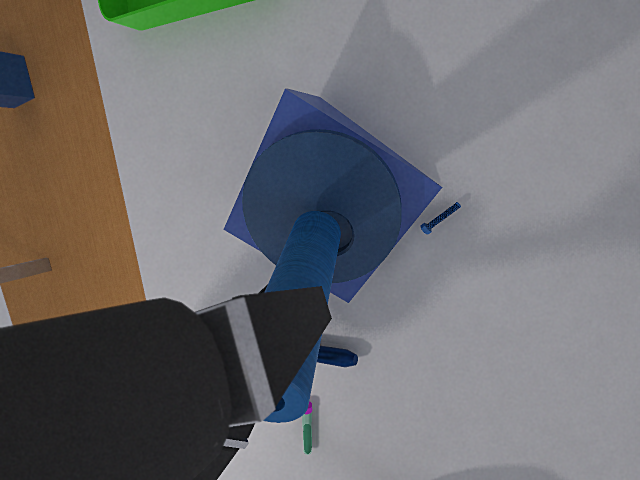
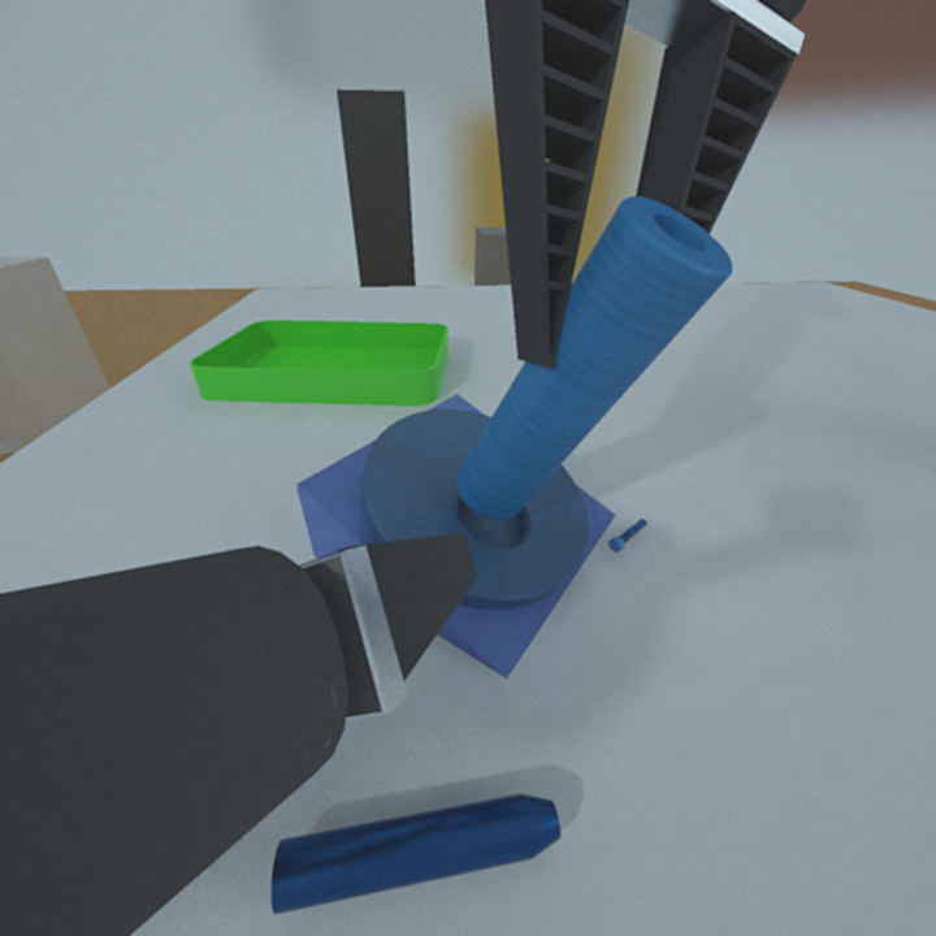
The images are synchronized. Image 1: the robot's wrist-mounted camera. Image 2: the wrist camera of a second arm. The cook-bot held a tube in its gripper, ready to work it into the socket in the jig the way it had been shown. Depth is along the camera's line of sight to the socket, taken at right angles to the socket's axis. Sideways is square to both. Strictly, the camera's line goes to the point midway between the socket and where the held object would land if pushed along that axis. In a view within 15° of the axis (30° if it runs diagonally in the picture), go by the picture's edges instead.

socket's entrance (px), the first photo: (328, 234)
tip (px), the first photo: (316, 232)
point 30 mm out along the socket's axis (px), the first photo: (320, 252)
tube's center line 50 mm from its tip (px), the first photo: (304, 272)
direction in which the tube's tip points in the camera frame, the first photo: [0.15, -0.54, 0.83]
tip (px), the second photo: (490, 488)
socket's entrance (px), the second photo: (494, 514)
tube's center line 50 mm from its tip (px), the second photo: (536, 426)
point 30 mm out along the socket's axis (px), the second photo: (517, 478)
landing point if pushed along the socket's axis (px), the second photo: (483, 501)
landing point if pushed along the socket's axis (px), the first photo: (319, 226)
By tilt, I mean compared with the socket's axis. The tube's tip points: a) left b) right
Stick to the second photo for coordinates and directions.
a
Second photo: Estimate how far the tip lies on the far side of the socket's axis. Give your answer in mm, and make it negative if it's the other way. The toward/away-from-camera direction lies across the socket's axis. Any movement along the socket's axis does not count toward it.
4.3
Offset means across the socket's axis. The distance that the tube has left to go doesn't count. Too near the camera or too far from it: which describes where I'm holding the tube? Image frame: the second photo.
Too far from it.
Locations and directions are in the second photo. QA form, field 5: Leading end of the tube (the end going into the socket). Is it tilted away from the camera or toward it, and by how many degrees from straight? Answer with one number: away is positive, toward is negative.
5°
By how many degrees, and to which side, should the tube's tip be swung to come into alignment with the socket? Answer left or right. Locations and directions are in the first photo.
5 degrees, right
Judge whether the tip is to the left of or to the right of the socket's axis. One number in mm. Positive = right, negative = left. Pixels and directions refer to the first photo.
-9.1
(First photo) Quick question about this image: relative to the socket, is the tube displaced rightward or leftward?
It's displaced leftward.
